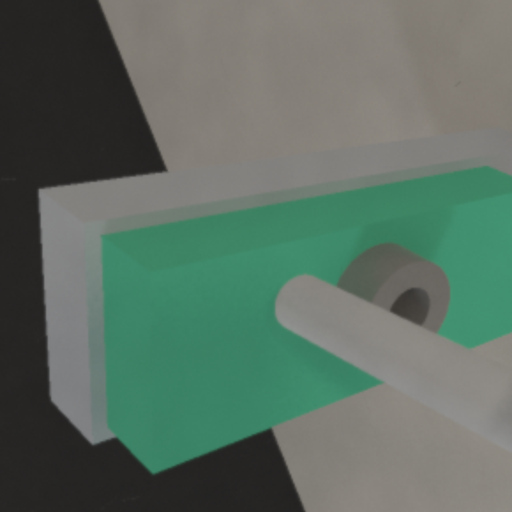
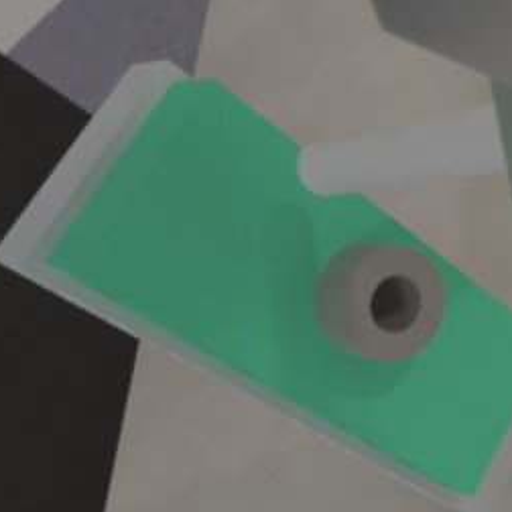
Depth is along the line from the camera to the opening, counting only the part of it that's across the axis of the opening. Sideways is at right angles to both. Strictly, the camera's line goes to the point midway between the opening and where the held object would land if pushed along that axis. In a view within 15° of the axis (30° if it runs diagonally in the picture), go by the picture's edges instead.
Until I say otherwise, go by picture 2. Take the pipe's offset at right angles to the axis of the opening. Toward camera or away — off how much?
22.1 mm toward the camera.
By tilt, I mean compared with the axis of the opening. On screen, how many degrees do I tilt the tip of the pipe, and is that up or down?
7°, up
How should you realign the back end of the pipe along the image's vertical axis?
Tilt it down
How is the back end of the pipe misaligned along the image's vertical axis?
Tilted up
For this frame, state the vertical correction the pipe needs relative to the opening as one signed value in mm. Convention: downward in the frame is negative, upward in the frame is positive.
-24.5 mm
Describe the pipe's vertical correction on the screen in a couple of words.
Move it down
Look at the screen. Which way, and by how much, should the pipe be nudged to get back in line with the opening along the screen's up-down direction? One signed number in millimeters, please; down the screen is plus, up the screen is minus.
+24.5 mm
